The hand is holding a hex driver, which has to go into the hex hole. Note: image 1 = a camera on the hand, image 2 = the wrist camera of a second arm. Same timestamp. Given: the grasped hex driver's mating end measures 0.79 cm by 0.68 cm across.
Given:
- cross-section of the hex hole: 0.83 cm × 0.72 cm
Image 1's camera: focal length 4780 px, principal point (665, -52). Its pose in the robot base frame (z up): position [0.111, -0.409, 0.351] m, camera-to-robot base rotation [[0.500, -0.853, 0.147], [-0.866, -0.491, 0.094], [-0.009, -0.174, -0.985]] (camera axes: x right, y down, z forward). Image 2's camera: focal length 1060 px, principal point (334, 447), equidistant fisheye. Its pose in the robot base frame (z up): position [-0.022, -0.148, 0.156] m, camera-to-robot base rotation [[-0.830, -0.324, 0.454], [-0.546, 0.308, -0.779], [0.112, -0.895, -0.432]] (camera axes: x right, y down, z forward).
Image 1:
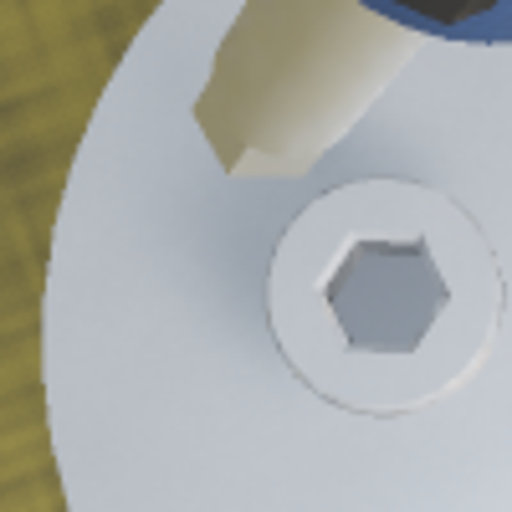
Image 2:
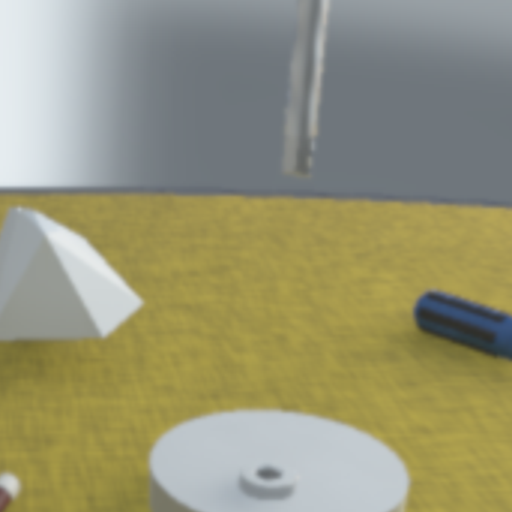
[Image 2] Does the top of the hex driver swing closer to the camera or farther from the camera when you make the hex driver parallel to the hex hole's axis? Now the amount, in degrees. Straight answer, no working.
closer, 12°
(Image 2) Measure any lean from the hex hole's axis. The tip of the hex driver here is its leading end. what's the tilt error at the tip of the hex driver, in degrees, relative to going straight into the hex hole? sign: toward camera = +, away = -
+12°
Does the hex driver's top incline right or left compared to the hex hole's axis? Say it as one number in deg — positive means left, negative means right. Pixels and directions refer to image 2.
1
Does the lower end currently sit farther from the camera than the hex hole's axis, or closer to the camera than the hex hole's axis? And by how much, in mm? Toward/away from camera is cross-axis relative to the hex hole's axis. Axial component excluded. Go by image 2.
closer, 0.4 mm
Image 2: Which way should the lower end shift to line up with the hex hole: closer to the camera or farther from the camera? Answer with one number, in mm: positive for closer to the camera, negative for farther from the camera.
-0.4
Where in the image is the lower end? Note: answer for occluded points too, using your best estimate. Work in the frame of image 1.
(264, 113)
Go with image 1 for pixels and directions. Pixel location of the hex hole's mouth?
(381, 291)
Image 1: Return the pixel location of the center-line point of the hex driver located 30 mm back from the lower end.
(343, 6)
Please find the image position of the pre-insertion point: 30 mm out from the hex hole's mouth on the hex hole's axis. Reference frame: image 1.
(350, 243)
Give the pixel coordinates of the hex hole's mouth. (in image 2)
(268, 472)
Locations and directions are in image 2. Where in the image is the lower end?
(295, 175)
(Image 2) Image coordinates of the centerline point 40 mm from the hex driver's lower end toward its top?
(310, 22)
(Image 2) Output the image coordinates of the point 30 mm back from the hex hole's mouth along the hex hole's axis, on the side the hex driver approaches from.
(277, 375)
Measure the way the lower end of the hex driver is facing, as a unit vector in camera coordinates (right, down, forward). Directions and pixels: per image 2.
[-0.09, 0.97, 0.23]
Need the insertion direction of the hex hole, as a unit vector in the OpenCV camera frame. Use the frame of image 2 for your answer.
[-0.11, 0.89, 0.43]
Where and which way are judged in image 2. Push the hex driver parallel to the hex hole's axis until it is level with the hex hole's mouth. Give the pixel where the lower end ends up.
(266, 473)
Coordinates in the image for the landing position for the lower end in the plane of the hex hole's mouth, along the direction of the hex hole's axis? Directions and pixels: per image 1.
(375, 284)
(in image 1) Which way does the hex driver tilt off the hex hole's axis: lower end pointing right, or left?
left
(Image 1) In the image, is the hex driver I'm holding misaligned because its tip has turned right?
No
